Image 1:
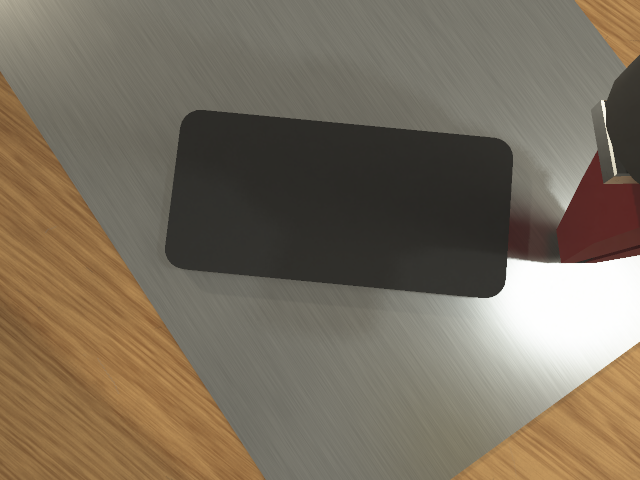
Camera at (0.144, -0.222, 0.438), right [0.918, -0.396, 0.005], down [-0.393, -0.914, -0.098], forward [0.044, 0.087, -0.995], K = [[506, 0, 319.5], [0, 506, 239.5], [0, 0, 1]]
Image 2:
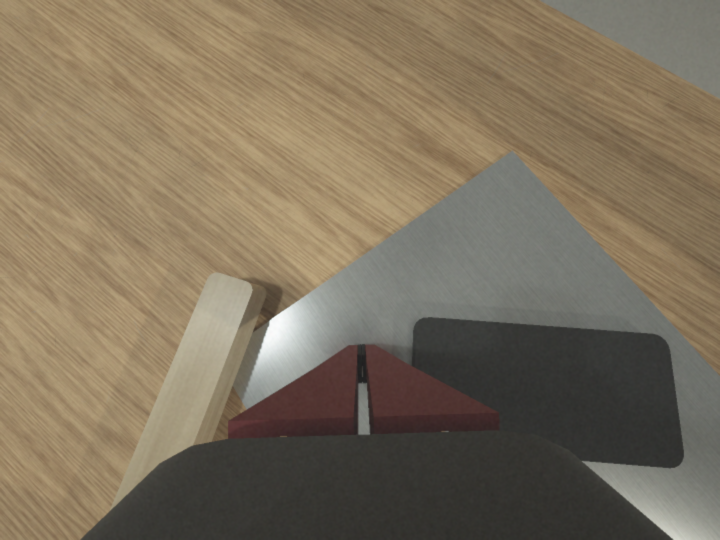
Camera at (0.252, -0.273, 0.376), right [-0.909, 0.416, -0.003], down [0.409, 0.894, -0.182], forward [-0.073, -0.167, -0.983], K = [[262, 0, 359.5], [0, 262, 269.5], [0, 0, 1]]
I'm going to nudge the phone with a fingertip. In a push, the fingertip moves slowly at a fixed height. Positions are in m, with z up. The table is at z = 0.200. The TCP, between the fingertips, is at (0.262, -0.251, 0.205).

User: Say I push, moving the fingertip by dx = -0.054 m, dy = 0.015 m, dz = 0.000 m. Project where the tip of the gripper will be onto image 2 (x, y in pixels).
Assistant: (448, 341)

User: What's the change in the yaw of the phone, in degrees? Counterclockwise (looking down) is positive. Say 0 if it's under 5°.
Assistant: -7
